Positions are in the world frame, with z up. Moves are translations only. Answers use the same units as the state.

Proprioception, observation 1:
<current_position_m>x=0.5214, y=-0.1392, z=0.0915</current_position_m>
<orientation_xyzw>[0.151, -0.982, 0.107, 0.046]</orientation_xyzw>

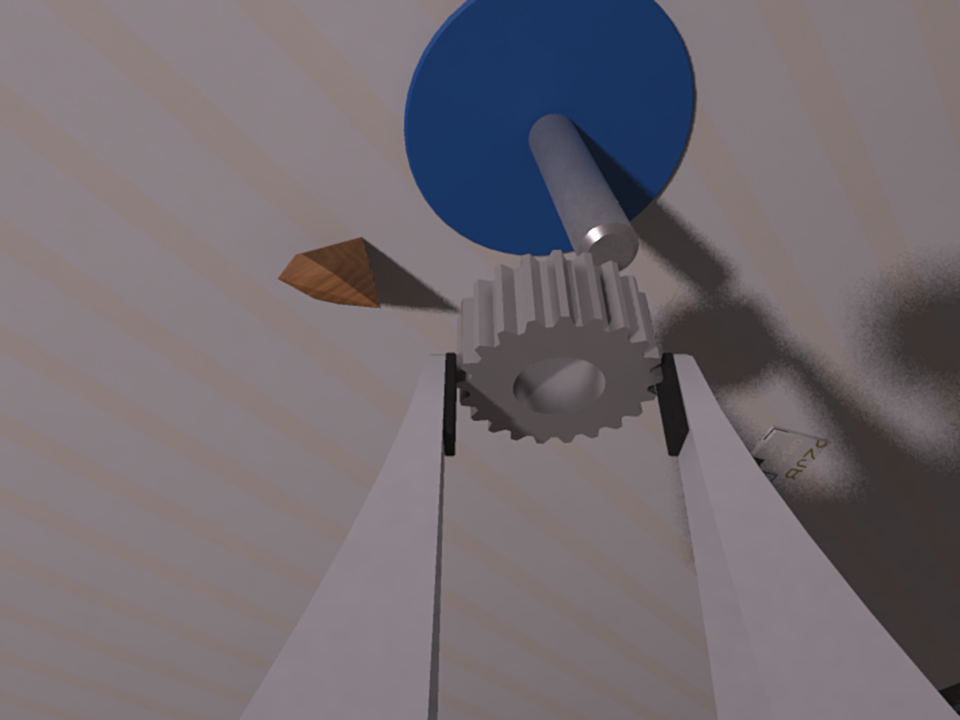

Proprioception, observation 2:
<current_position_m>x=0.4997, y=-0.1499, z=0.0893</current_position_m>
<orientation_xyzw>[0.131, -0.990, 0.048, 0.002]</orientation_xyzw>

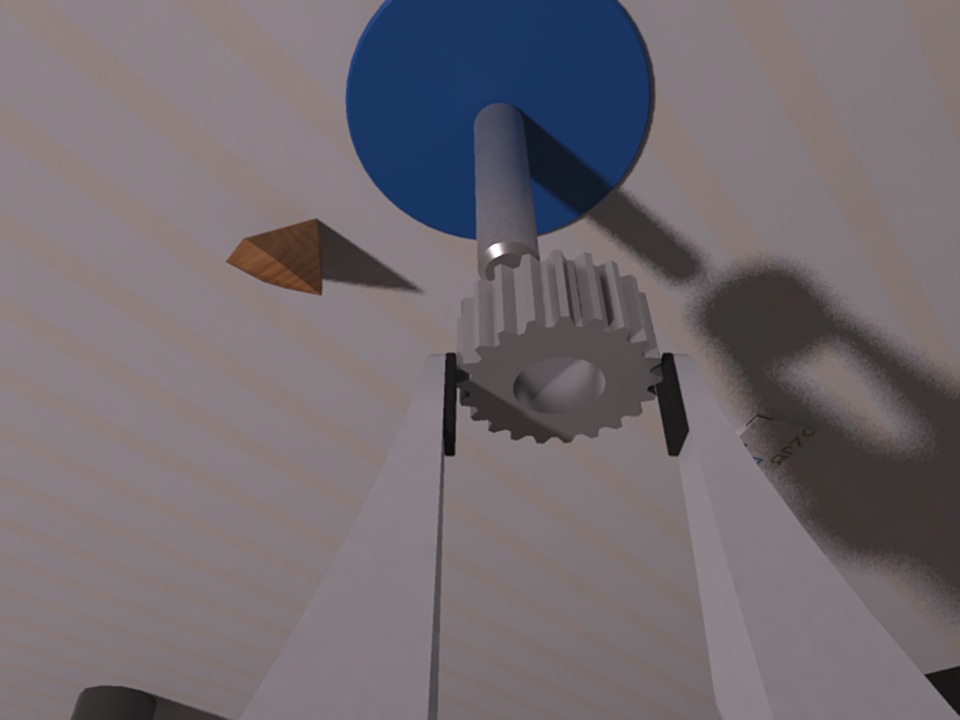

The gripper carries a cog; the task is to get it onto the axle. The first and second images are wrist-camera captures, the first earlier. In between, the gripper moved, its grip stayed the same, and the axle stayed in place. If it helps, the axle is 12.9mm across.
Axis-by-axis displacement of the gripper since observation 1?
x=-0.0217, y=-0.0107, z=-0.0022
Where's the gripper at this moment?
x=0.4997, y=-0.1499, z=0.0893
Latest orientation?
[0.131, -0.990, 0.048, 0.002]
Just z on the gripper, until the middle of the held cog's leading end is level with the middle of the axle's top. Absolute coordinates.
x=0.4997, y=-0.1499, z=0.0751
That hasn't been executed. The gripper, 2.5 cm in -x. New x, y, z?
x=0.4747, y=-0.1499, z=0.0893
